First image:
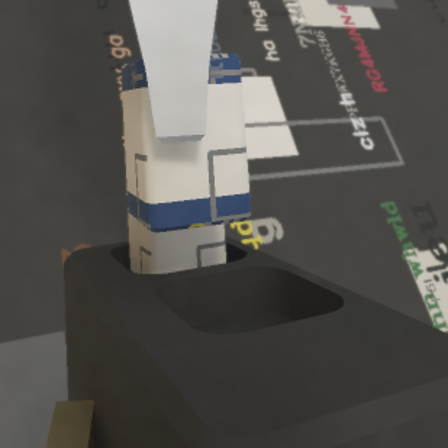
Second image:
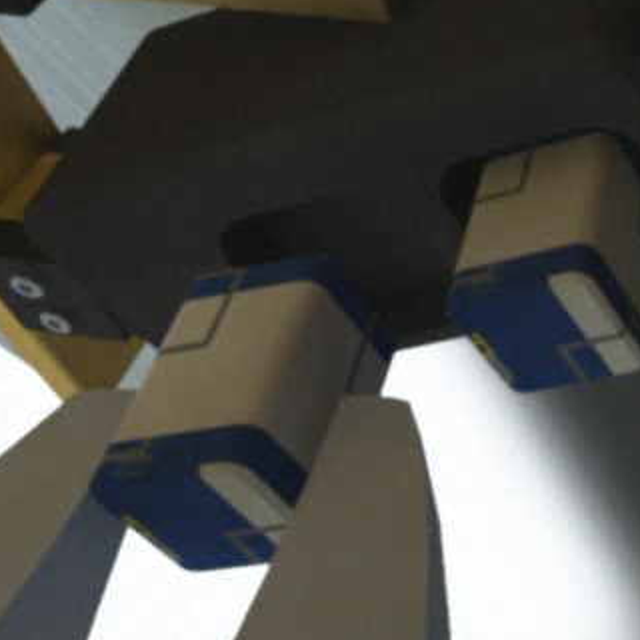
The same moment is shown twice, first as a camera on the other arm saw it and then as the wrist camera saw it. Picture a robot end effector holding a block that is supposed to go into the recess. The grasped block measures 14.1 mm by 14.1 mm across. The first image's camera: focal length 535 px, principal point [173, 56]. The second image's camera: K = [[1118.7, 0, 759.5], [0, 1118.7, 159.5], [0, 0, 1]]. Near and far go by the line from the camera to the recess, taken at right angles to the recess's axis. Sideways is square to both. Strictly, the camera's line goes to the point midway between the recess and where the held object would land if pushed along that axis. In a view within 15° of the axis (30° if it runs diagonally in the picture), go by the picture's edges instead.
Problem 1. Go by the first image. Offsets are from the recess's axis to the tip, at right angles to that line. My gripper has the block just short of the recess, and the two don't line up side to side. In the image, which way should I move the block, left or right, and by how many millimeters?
Right, 7 mm
